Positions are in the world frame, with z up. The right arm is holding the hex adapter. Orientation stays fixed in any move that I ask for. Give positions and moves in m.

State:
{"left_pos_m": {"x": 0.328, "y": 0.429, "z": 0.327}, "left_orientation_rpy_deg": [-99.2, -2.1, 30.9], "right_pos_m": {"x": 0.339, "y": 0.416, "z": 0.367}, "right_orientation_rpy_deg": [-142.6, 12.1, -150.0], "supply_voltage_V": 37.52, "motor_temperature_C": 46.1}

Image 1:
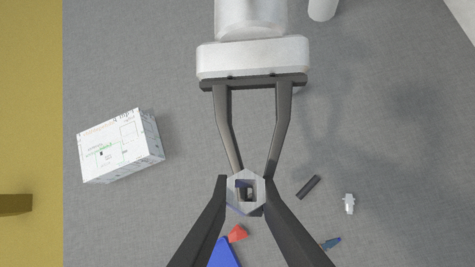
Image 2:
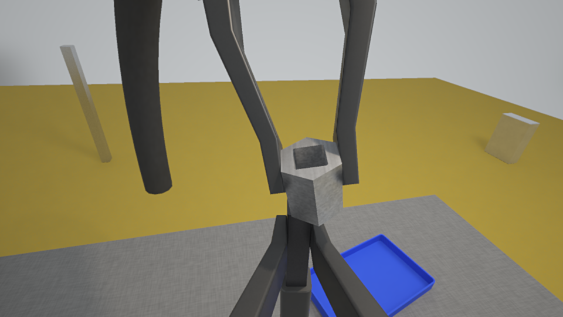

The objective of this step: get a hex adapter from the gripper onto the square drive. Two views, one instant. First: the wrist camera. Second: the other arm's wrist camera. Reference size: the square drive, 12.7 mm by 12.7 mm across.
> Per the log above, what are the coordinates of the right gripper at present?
{"x": 0.339, "y": 0.416, "z": 0.367}
